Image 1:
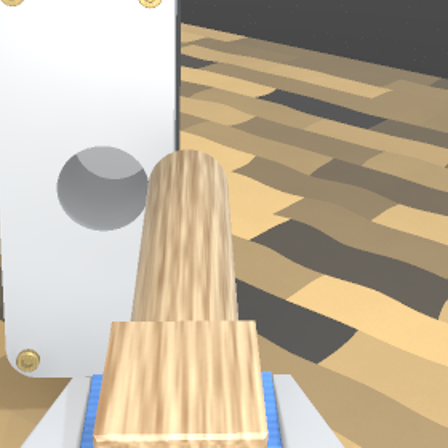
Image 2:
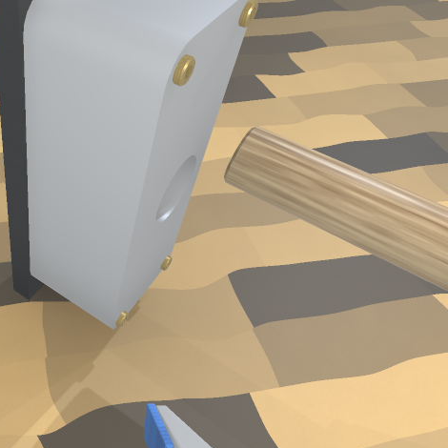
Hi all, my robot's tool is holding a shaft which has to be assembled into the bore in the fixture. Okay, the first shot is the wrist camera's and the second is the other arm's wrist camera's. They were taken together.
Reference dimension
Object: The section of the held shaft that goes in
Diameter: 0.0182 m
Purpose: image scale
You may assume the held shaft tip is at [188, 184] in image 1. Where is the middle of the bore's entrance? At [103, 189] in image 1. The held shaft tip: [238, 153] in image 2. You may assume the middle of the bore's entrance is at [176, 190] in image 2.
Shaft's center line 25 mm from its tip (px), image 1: [186, 236]
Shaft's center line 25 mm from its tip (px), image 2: [323, 192]
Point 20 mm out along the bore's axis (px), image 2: [241, 222]
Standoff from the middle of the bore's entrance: 8.6 mm
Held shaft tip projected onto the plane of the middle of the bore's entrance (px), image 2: [211, 141]
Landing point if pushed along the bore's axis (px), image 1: [188, 170]
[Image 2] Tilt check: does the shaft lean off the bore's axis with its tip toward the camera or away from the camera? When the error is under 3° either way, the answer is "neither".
neither
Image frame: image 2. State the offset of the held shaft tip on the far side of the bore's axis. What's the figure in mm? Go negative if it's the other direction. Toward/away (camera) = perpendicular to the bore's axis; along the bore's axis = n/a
+12.2
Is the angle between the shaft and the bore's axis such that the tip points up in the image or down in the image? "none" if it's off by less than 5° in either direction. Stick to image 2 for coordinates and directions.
none
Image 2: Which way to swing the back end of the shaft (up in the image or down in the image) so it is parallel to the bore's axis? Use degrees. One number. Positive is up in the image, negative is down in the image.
+1.2
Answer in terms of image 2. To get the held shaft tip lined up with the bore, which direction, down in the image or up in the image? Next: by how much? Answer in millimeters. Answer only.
Down, 16.8 mm
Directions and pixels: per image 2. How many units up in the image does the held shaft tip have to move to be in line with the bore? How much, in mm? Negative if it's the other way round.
-16.8
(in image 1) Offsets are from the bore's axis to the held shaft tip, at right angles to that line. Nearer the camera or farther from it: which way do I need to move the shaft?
Farther from it.
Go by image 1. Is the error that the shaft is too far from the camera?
No
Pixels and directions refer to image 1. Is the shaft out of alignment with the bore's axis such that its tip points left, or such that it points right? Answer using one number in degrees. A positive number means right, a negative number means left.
+0.5
